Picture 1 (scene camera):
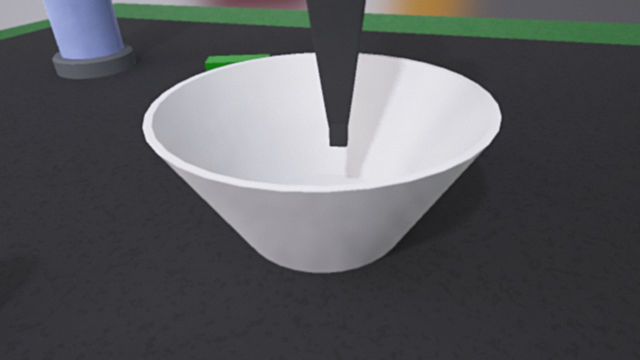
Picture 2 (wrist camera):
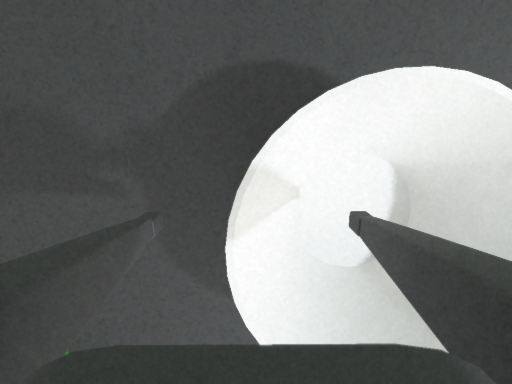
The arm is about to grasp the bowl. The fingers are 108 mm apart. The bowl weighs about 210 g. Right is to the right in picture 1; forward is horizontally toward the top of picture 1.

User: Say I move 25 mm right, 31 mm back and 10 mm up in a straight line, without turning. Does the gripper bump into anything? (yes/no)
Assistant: no
